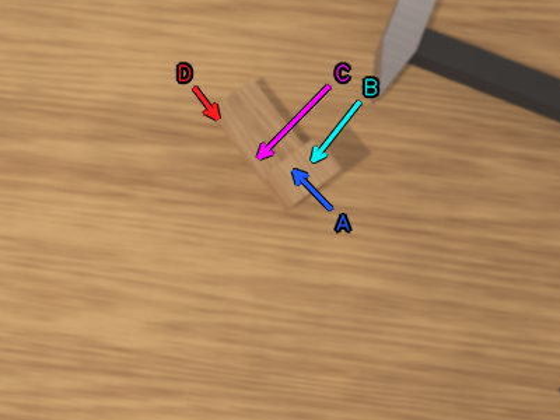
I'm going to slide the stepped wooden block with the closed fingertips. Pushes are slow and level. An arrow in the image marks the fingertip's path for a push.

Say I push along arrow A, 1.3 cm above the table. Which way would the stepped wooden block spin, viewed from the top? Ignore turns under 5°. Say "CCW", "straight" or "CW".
straight
